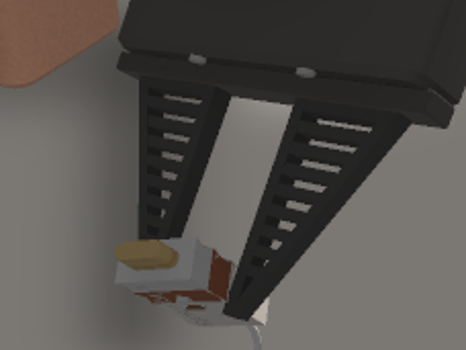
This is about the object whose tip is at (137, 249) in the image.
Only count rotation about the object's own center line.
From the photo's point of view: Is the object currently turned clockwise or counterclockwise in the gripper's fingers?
Counterclockwise
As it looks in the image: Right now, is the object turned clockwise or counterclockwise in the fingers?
Counterclockwise
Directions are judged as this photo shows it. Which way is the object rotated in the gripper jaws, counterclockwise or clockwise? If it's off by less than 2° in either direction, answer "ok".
Counterclockwise
